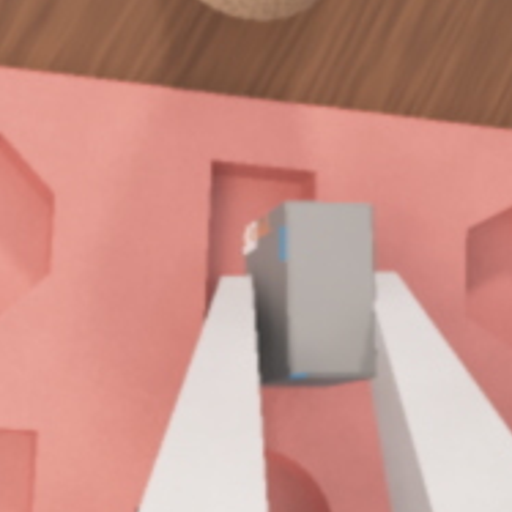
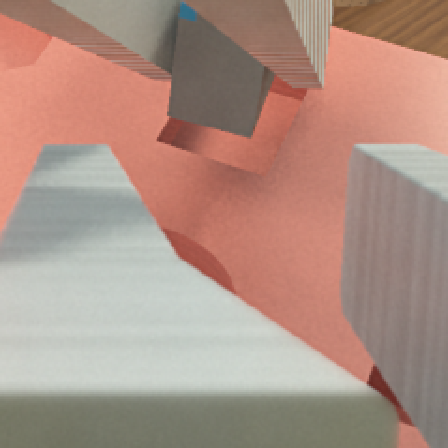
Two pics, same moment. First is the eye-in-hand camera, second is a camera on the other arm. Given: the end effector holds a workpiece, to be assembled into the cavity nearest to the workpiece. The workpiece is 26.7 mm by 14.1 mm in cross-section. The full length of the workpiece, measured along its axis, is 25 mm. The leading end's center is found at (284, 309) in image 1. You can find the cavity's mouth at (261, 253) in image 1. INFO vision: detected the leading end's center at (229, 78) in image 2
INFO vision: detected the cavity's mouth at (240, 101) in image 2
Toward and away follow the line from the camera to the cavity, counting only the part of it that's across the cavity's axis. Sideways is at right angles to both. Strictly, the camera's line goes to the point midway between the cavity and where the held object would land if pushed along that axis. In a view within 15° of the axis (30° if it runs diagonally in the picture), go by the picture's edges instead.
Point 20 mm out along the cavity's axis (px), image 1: (293, 230)
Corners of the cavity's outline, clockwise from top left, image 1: (211, 159), (316, 171), (311, 346), (203, 338)
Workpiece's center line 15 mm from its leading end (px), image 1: (312, 297)
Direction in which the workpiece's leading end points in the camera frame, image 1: [-0.25, 0.10, 0.96]
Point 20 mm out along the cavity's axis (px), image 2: (255, 16)
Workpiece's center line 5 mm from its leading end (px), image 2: (232, 56)
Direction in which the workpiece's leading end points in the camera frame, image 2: [0.02, 0.71, 0.70]
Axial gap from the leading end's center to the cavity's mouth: 15.8 mm
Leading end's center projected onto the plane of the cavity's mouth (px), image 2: (217, 145)
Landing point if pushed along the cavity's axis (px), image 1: (259, 321)
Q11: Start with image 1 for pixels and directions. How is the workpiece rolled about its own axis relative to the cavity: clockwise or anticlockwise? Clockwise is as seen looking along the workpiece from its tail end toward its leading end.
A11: Anticlockwise
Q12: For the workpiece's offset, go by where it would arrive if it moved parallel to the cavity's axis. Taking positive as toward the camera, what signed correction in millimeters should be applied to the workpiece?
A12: -7.0 mm
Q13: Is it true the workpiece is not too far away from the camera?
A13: Yes
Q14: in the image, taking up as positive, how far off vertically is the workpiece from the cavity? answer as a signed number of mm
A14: -10.6 mm
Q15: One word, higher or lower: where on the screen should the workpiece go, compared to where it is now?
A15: higher
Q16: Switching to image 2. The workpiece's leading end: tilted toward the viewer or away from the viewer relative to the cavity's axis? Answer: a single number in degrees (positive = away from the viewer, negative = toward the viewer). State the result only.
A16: 1
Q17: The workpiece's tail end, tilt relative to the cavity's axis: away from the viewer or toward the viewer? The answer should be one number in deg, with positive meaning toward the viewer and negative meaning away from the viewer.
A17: 1
